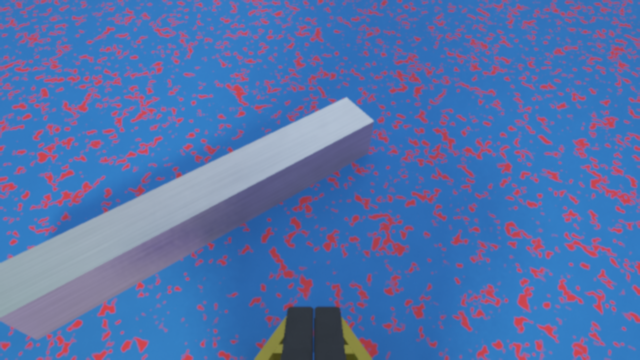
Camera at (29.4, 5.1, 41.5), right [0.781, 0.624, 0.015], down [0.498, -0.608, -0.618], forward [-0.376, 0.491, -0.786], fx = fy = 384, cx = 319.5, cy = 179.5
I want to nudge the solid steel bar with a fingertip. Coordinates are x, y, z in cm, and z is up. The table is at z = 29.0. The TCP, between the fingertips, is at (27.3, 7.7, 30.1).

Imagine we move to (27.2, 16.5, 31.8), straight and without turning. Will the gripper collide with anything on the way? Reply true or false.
false
